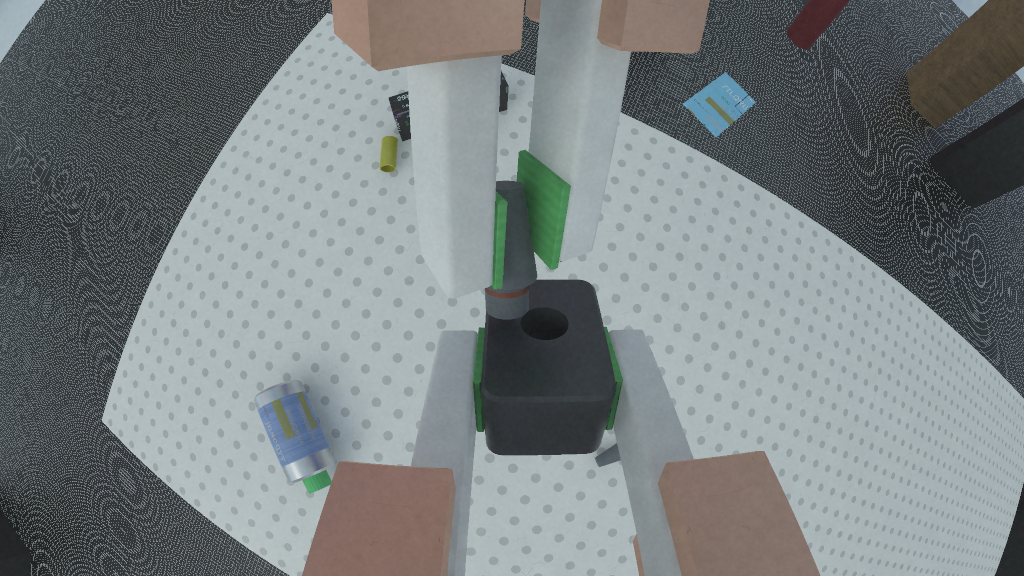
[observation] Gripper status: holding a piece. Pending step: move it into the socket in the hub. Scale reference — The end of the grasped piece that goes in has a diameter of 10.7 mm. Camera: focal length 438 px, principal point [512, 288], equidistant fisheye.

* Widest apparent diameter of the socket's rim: 48 px
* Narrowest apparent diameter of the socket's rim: 33 px
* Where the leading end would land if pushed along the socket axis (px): [507, 321]
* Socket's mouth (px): [544, 323]
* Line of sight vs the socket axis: 47°
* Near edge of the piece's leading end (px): [506, 319]
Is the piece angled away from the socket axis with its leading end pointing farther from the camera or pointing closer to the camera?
Closer
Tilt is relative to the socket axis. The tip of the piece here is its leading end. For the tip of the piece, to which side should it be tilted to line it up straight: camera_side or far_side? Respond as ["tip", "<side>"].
["tip", "far_side"]
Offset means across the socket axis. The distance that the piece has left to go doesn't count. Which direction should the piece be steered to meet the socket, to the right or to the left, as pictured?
It should be steered to the right.
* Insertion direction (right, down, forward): [0.00, 0.78, 0.62]
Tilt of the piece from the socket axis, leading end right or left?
Right
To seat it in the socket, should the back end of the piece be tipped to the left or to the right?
right
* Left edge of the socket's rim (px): [520, 322]
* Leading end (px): [507, 308]
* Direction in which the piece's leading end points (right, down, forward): [0.02, 0.89, 0.46]
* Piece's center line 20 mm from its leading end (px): [505, 232]
